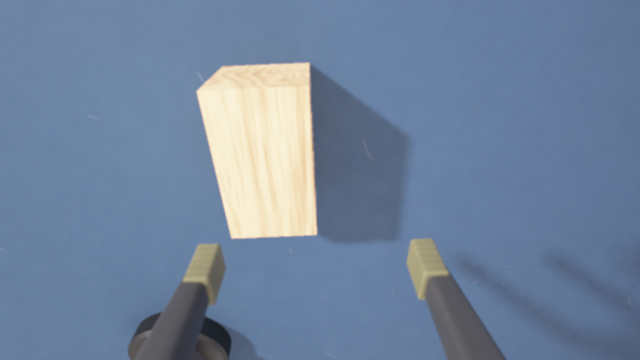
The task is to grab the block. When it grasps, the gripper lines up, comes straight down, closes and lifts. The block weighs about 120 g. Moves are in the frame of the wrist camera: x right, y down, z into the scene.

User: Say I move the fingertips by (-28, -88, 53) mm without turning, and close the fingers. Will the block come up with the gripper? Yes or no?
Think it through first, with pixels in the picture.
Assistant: Open fingertips: (199, 54) and (323, 52)
Their height above the table: 16 mm
Way in: clear.
Between the pads: nothing. They close 4 mm to the side of it.
Answer: No
